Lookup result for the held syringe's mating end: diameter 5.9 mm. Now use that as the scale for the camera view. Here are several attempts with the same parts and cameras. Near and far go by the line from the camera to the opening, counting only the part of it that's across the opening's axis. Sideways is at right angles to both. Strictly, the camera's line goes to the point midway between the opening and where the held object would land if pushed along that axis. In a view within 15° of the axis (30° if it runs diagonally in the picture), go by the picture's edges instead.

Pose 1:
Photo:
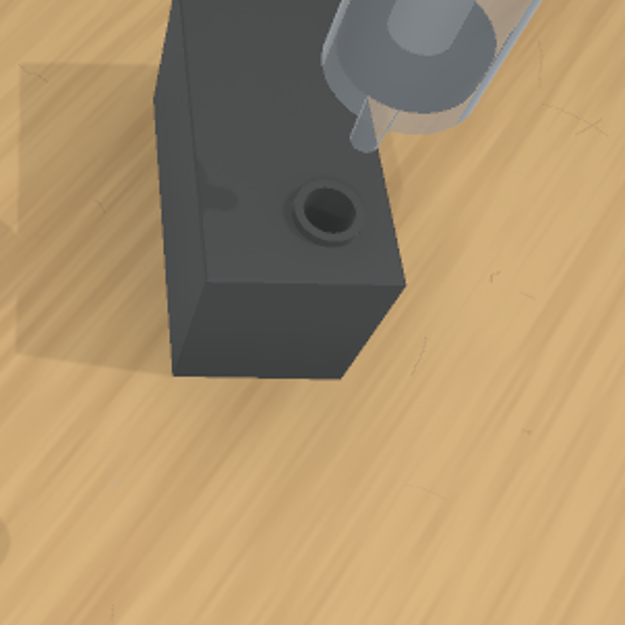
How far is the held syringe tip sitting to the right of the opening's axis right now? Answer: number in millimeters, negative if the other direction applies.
0.0

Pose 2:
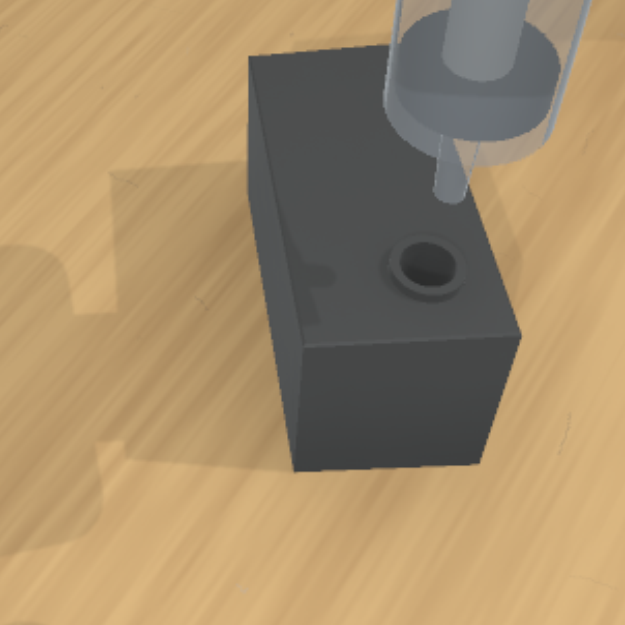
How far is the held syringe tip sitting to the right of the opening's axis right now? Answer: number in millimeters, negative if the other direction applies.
1.0

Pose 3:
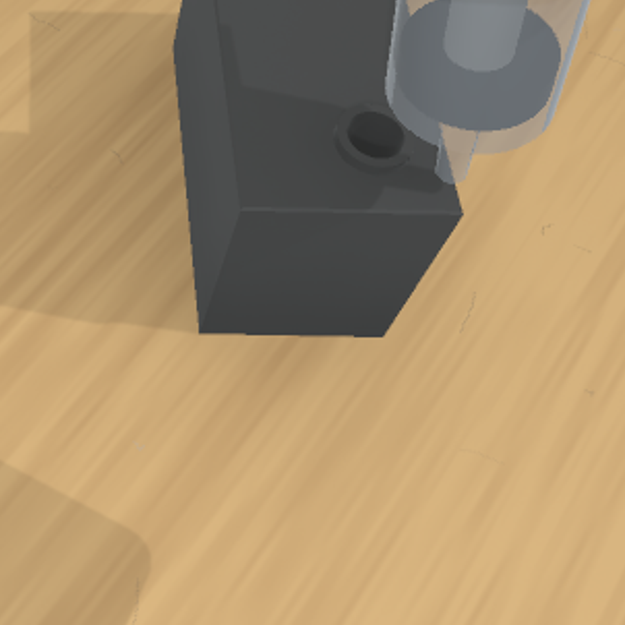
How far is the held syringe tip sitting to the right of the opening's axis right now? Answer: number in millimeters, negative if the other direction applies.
13.0

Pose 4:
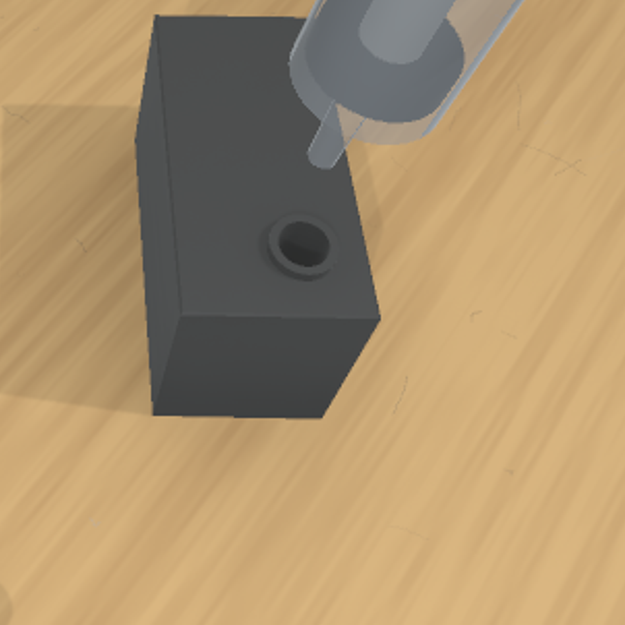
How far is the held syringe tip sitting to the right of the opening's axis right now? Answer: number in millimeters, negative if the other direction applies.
-2.8

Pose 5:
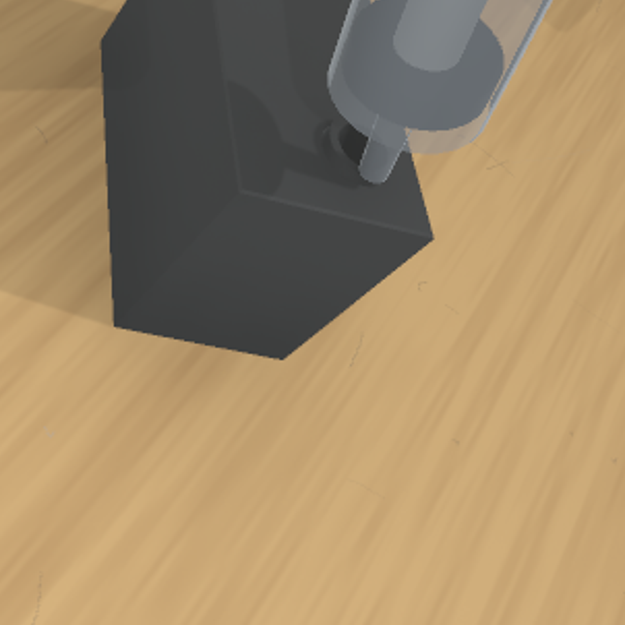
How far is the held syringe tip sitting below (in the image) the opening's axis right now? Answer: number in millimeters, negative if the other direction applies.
4.0

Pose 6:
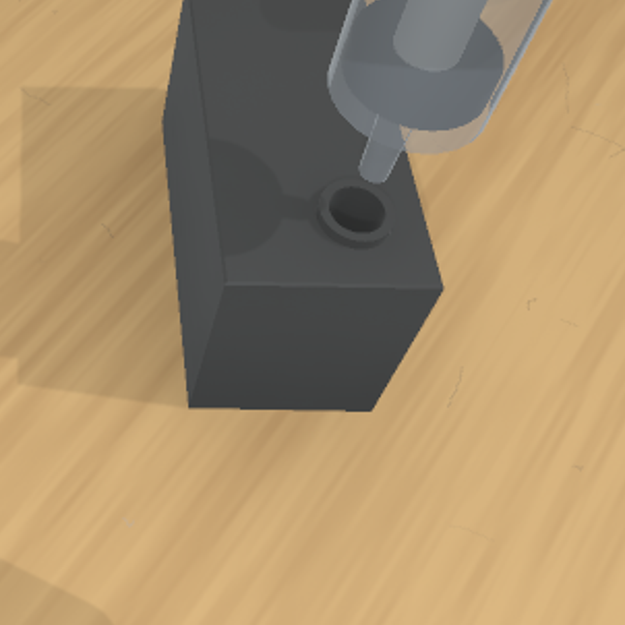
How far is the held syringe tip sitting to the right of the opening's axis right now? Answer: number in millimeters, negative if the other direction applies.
0.0

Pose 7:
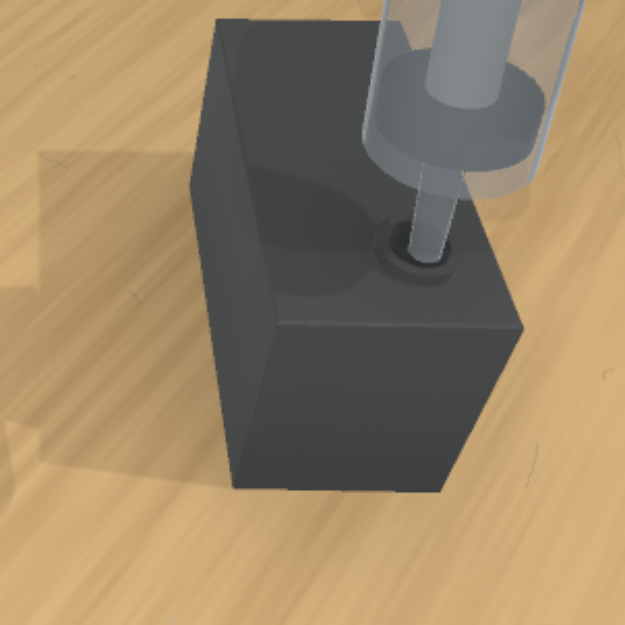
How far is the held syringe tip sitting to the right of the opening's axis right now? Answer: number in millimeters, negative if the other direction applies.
1.1

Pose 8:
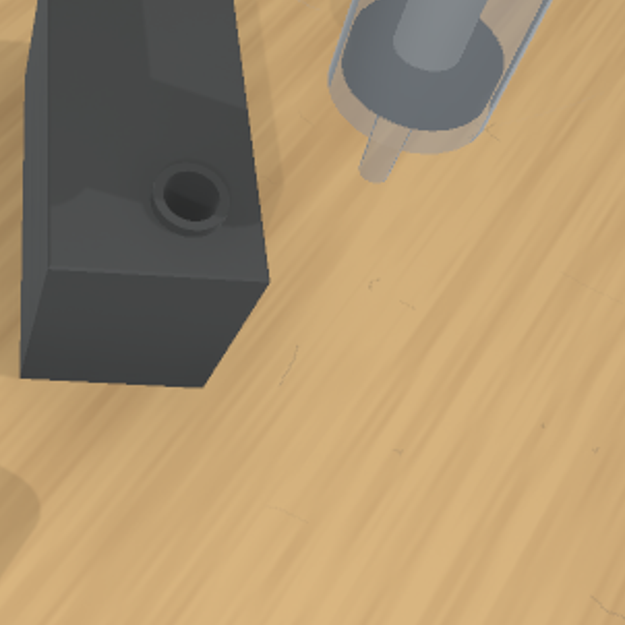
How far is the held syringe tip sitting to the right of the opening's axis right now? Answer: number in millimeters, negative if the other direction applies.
23.3
